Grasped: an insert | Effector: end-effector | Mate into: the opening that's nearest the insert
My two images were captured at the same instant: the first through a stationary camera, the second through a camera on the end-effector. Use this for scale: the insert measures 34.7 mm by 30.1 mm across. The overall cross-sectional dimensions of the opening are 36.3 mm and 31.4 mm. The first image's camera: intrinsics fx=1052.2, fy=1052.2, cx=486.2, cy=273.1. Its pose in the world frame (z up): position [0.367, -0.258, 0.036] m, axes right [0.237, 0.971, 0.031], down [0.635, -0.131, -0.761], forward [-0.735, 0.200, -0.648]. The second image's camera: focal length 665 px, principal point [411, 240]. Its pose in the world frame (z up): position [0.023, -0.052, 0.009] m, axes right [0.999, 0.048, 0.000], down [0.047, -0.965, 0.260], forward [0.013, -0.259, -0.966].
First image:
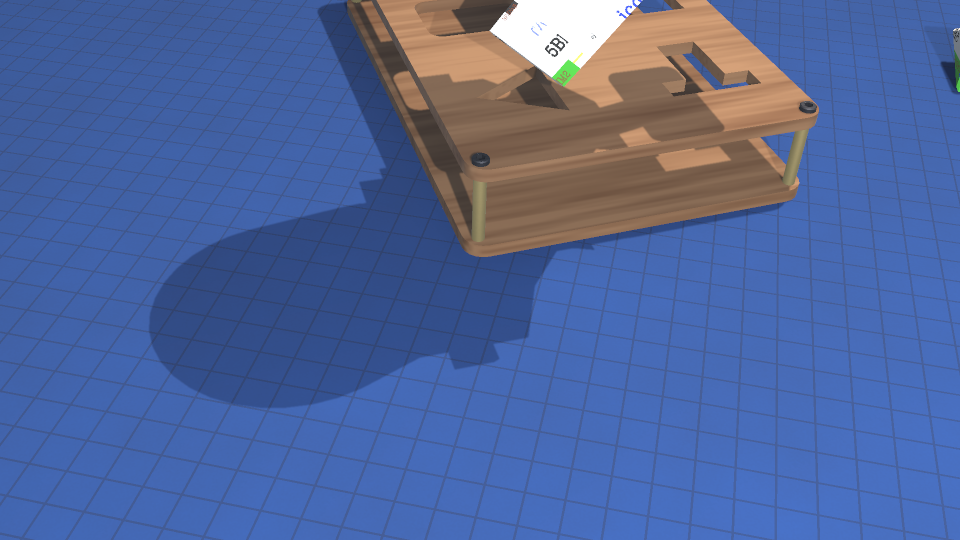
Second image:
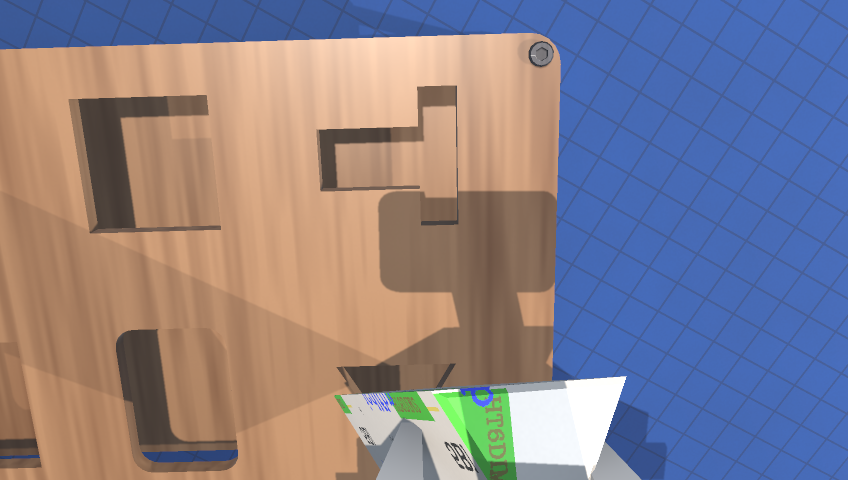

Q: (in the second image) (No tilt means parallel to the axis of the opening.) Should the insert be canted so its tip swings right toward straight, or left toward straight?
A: Right
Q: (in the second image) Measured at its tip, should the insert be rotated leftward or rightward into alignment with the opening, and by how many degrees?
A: Rightward, 15°
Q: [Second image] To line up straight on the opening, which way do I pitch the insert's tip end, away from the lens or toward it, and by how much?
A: Toward the lens, 29°
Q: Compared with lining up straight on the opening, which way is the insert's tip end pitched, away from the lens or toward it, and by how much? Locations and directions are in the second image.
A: Away from the lens, 29°
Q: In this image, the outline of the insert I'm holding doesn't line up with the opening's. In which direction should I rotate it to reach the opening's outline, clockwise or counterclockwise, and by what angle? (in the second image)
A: Counterclockwise, 2°.
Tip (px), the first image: [530, 48]
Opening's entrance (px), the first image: [527, 90]
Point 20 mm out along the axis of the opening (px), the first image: [530, 44]
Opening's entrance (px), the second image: [397, 396]
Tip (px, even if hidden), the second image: [395, 427]
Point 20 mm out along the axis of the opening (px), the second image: [395, 431]
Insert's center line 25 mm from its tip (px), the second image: [422, 431]
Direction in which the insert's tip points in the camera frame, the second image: [-0.28, 0.22, 0.93]
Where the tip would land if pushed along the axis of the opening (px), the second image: [397, 395]
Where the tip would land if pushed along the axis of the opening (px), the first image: [528, 90]
